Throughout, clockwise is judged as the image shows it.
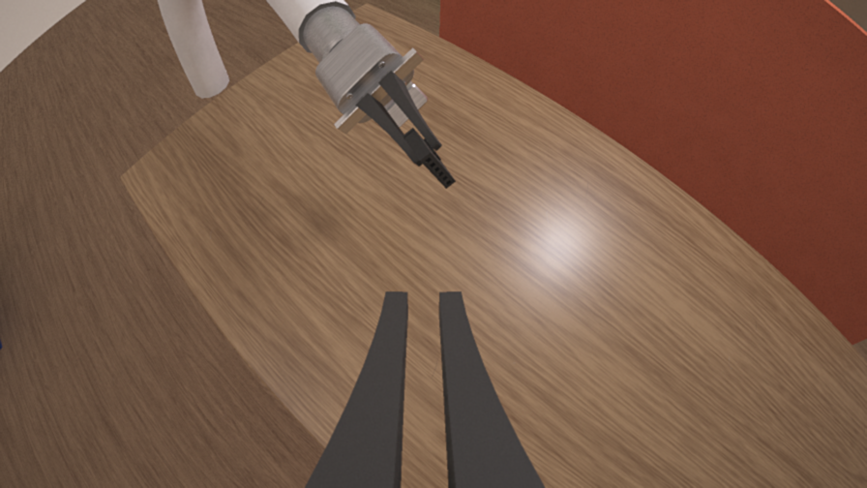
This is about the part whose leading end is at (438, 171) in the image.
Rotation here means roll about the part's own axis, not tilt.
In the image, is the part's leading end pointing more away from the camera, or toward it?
Toward
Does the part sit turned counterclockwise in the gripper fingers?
No
